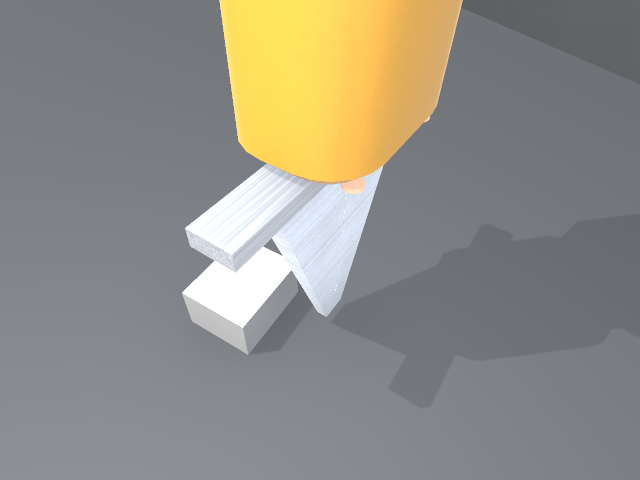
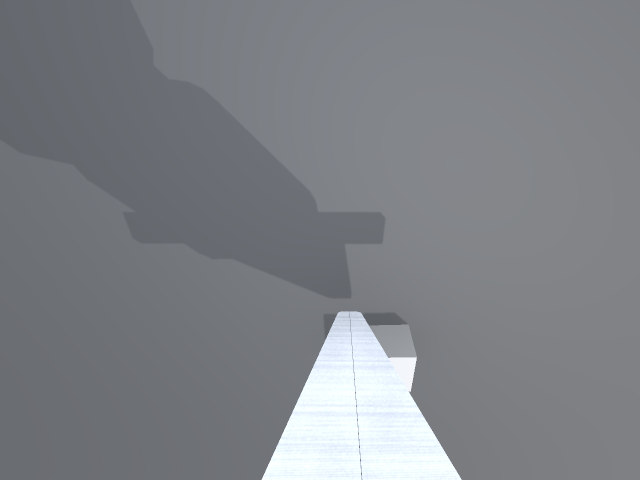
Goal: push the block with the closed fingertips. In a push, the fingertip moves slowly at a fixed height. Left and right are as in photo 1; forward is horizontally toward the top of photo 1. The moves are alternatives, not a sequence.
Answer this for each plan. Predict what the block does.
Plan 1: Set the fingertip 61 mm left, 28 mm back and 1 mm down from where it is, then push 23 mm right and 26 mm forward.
It slides along with almost no turn.
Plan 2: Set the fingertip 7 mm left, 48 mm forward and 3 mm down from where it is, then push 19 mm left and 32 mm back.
It slides along with almost no turn.
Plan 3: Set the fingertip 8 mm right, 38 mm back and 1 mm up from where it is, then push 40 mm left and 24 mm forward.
It slides, and turns clockwise by about 10° (seen from above).
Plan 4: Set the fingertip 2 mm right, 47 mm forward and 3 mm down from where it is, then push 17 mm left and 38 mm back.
It slides, and turns clockwise by about 25° (seen from above).
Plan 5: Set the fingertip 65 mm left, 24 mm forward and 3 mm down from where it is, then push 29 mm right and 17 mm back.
It slides along with almost no turn.
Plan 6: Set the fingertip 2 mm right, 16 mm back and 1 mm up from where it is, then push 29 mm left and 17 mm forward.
It slides along with almost no turn.
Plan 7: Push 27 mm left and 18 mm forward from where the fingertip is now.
It slides, and turns counterclockwise by about 30° (seen from above).
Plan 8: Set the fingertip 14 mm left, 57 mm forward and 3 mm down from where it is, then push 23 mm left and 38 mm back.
It slides, and turns counterclockwise by about 25° (seen from above).
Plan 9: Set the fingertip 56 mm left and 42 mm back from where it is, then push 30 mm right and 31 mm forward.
It slides, and turns counterclockwise by about 25° (seen from above).
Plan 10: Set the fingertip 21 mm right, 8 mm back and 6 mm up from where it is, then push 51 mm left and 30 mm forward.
It slides, and turns counterclockwise by about 45° (seen from above).
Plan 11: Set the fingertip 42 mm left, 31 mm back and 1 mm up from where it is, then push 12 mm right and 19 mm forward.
It slides, and turns counterclockwise by about 15° (seen from above).
